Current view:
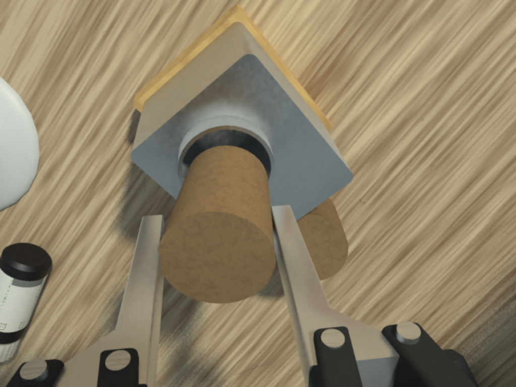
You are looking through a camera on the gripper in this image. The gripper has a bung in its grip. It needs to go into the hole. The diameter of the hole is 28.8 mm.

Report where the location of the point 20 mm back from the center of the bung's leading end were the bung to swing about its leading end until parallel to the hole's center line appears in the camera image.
[231, 216]
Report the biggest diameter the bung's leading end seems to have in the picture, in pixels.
81
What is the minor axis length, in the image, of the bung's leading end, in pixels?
69
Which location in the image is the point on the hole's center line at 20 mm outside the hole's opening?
[230, 203]
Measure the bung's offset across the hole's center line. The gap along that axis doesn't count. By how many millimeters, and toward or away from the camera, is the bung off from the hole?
3.2 mm away from the camera.
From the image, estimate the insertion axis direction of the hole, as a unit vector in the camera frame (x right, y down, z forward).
[-0.11, -0.52, 0.85]
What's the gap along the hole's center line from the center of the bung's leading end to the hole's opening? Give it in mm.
1.8 mm
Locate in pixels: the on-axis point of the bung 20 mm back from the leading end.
[222, 217]
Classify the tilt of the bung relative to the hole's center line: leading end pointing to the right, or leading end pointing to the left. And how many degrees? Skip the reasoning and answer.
7.4° right
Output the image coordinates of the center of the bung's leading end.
[227, 182]
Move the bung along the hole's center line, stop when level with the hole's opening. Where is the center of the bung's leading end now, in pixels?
[227, 179]
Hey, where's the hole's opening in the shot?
[226, 170]
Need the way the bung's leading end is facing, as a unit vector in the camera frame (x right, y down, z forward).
[0.01, -0.52, 0.85]
